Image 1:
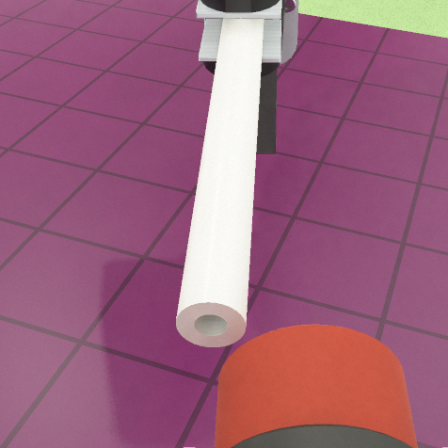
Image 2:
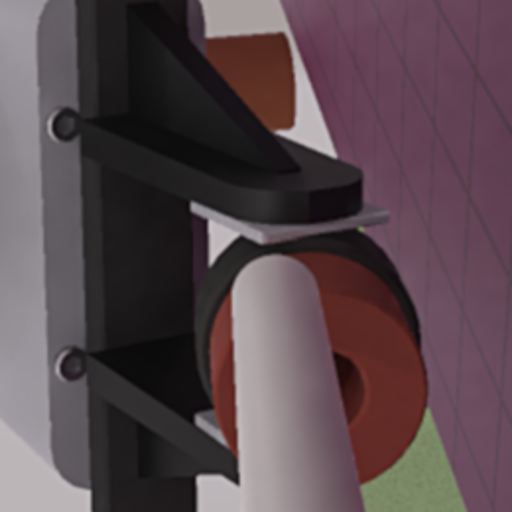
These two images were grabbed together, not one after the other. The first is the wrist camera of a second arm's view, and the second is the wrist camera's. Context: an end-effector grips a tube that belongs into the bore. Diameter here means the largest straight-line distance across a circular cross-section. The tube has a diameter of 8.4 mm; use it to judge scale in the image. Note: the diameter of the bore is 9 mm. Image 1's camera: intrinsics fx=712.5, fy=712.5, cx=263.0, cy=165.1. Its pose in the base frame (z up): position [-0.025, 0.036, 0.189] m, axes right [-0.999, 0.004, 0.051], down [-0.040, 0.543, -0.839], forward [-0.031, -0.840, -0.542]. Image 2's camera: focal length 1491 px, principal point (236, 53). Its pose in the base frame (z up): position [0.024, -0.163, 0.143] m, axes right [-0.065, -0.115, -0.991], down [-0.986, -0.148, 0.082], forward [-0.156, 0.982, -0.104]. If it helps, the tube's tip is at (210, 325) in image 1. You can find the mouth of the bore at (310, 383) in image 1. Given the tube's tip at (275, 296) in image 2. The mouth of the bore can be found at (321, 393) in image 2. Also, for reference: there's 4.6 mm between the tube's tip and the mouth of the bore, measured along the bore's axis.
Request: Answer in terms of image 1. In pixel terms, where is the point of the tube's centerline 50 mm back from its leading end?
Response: (235, 96)

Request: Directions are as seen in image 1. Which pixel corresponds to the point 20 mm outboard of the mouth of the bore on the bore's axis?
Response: (303, 263)

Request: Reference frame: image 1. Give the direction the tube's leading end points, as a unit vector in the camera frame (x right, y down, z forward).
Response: [-0.03, 0.62, -0.78]

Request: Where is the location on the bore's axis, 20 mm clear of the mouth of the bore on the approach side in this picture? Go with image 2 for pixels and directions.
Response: (343, 480)

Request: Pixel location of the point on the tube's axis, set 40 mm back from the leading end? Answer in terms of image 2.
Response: (300, 490)

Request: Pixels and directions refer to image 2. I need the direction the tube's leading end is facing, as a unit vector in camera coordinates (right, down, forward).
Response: [-0.02, -0.18, 0.98]

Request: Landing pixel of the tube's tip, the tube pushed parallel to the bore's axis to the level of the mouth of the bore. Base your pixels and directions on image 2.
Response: (272, 282)

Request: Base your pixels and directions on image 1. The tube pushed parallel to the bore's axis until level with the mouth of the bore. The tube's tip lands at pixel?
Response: (208, 357)

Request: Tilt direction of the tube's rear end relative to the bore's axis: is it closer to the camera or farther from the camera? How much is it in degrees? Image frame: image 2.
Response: Farther, 1°

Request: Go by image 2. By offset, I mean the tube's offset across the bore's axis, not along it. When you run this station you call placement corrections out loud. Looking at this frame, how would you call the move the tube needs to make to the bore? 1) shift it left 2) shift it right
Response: 2

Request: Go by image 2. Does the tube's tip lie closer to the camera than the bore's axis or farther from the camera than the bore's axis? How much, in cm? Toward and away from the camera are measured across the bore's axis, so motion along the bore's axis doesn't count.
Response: Closer, 1.26 cm

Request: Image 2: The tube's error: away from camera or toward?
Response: Toward the camera.
